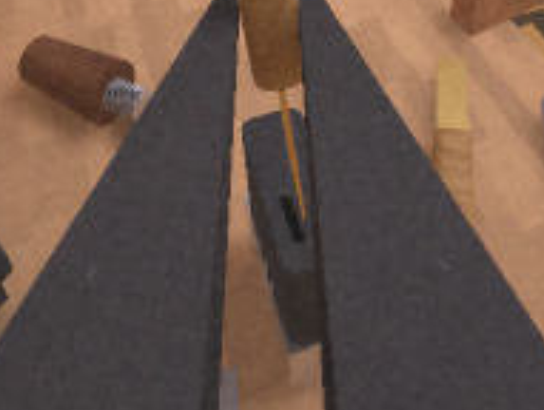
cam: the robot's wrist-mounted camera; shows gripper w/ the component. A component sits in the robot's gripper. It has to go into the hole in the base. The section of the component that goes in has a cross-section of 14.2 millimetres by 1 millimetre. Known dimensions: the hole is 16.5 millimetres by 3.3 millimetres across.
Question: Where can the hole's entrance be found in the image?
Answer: [291, 217]

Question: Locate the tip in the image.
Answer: [299, 201]

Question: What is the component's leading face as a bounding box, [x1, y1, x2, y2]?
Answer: [294, 183, 305, 221]

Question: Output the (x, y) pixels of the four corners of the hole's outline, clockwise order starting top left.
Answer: [279, 196], [288, 193], [304, 239], [294, 242]

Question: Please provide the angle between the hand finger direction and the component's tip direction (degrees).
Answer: 84°

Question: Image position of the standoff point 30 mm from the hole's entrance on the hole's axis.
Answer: [287, 158]

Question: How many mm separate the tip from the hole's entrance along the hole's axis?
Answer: 29.1 mm

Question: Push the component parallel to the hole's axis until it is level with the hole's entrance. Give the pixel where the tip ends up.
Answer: [302, 259]

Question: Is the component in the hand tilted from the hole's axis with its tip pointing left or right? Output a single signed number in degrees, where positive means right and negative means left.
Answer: 4

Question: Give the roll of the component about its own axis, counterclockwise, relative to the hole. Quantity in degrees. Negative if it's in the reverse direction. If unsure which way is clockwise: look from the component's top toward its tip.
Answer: -5

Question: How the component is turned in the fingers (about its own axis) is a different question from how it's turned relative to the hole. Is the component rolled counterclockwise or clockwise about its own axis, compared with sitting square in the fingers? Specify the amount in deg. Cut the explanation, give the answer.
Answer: Counterclockwise, 9°

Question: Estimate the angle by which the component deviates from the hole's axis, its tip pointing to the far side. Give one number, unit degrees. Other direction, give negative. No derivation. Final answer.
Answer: -6

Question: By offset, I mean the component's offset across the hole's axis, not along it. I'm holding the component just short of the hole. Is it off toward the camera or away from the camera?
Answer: It's off toward the camera.

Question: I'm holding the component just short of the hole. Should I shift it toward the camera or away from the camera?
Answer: I should shift it away from the camera.

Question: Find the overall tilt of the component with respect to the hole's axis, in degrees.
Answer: 8°
